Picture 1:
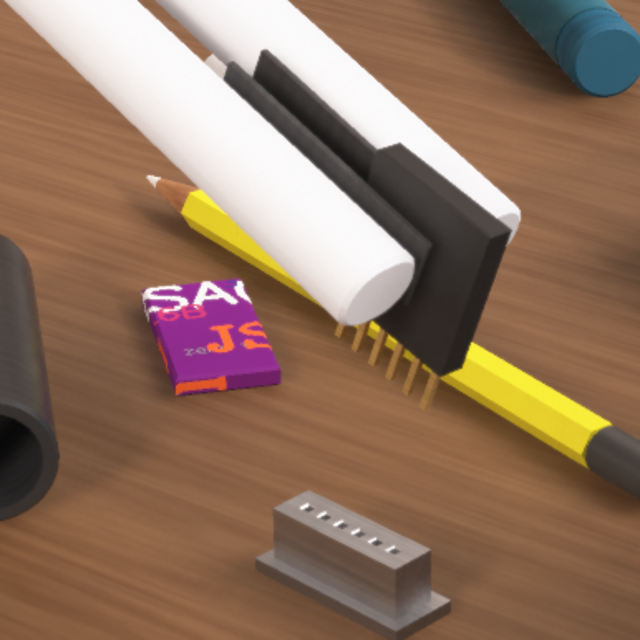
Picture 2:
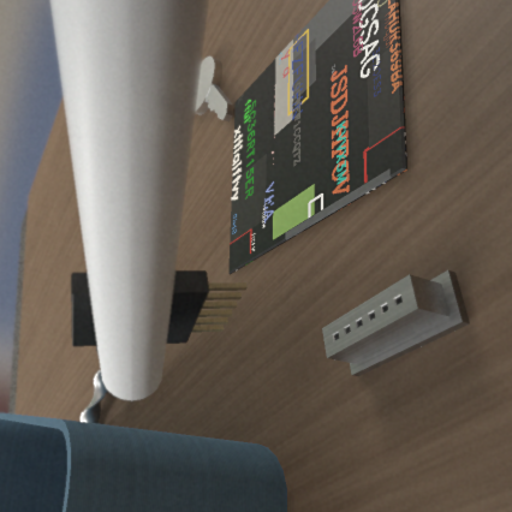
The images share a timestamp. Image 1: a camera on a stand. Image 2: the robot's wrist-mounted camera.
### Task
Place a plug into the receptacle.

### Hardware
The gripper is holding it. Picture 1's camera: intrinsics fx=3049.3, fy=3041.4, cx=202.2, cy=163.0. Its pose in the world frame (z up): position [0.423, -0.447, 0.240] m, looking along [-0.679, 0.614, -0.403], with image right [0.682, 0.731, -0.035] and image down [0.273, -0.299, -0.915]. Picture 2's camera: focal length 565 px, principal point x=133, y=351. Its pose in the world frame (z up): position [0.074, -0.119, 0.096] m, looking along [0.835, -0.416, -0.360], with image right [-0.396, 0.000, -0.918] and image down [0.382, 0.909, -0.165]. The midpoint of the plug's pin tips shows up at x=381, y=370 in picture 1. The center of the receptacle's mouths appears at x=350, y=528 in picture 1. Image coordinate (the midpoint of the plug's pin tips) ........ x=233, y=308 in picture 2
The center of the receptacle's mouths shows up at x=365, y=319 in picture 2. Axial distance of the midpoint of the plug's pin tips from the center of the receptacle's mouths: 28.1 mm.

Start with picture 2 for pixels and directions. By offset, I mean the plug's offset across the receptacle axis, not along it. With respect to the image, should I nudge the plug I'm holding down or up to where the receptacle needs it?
up
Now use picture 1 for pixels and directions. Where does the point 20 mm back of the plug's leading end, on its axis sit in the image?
x=420, y=258
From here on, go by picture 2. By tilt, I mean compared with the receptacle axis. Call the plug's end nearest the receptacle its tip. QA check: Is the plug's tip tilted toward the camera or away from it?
The tip is tilted 12° toward the camera.
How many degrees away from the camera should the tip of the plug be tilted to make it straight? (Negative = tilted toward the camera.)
12°
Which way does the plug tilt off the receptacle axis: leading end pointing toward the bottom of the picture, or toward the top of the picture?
up
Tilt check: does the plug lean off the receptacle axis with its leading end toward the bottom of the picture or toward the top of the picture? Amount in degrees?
14° up
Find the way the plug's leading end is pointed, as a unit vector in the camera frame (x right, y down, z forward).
[0.99, -0.03, 0.12]
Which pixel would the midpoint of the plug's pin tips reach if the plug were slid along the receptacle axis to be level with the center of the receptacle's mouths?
x=344, y=333
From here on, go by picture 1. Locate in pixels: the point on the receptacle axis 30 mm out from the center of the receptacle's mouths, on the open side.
x=347, y=346
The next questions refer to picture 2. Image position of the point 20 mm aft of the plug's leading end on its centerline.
x=134, y=311
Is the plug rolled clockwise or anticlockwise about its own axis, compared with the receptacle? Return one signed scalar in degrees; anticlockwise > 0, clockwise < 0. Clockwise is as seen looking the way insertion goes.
0
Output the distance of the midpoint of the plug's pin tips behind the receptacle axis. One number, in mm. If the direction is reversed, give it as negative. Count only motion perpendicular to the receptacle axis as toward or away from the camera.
5
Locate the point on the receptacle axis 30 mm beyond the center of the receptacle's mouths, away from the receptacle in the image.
x=242, y=290
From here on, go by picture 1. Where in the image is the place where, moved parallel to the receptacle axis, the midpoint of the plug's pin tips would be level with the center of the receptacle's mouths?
x=383, y=542
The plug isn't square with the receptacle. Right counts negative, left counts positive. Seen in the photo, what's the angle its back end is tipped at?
-16°
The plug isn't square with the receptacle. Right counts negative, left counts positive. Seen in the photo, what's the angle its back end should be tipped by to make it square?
16°
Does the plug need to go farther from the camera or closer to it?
Farther from the camera, by 4 mm.
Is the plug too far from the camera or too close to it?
Too close to the camera, by 4 mm.
